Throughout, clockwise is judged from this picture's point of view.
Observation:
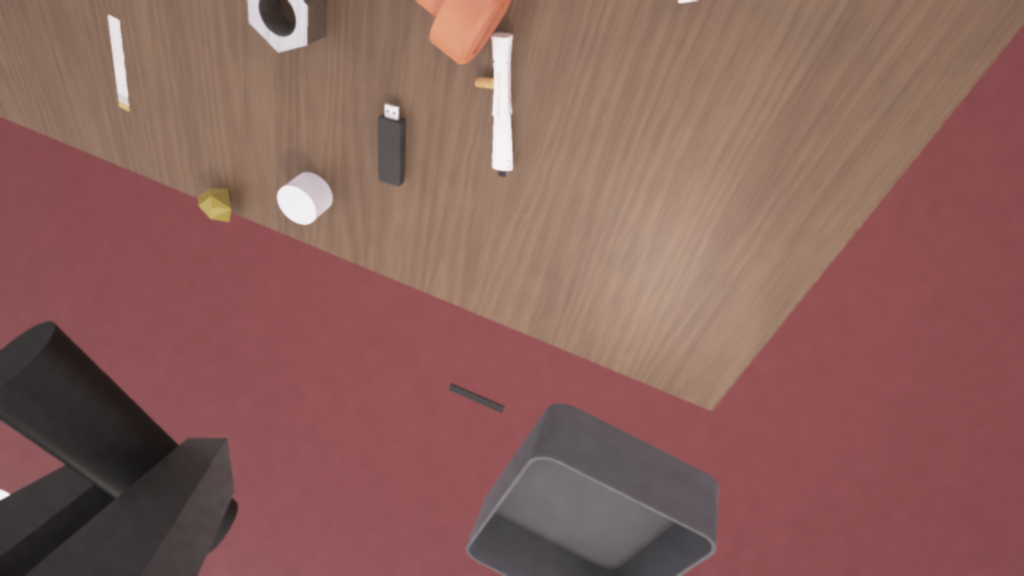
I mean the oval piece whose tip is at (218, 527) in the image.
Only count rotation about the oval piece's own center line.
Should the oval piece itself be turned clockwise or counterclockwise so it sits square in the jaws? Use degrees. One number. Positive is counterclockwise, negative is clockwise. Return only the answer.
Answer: +18
